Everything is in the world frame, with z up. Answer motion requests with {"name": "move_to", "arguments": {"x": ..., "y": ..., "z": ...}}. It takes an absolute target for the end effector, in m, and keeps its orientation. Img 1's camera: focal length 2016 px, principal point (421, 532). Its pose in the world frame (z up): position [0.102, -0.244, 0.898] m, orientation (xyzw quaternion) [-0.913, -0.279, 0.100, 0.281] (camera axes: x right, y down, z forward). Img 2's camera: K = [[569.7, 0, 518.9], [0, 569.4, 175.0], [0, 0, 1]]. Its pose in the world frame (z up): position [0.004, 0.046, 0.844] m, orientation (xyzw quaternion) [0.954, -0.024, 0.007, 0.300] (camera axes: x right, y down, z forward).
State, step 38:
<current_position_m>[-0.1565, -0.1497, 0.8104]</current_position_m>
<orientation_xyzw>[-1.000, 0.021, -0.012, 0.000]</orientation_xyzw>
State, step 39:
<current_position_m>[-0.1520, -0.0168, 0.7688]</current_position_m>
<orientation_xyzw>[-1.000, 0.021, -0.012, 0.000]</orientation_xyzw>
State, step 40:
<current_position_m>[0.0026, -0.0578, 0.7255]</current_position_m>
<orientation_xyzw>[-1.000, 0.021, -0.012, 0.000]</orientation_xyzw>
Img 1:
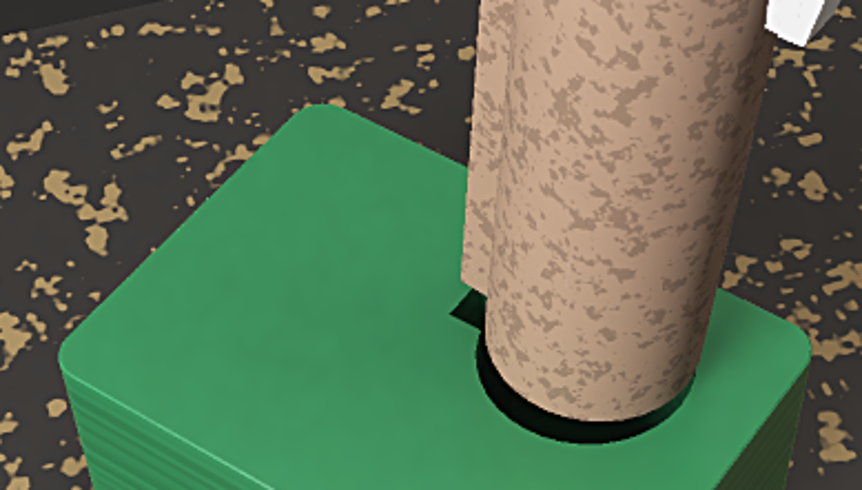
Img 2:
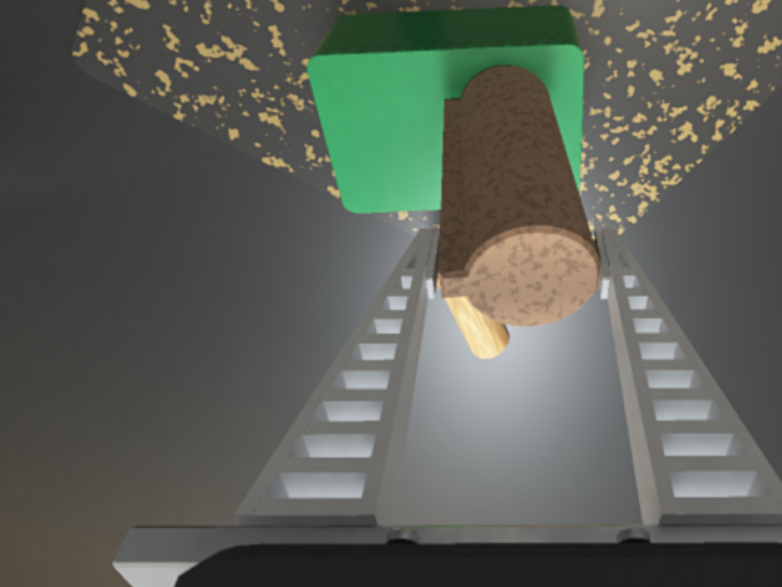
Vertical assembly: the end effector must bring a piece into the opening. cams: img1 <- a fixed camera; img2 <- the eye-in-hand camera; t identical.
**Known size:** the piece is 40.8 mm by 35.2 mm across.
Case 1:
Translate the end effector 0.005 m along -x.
{"name": "move_to", "arguments": {"x": -0.0024, "y": -0.0578, "z": 0.7255}}

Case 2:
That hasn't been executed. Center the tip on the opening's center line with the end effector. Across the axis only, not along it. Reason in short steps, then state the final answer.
Now at [0.0026, -0.0578, 0.7255]
Move by [0.0000, -0.0019, 0.0000]
x: 0.0026 + 0.0000 = 0.0026
y: -0.0578 - 0.0019 = -0.0597
z: 0.7255 + 0.0000 = 0.7255
=> {"name": "move_to", "arguments": {"x": 0.0026, "y": -0.0597, "z": 0.7255}}
